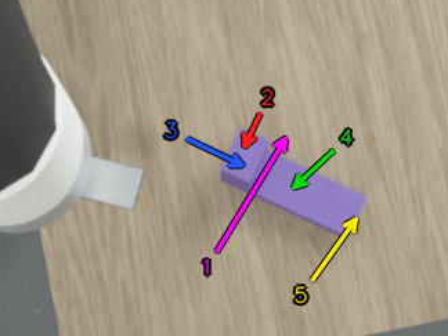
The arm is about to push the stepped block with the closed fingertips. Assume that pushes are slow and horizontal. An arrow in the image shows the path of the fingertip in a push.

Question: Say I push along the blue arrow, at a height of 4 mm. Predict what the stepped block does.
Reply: It slides along with almost no turn.
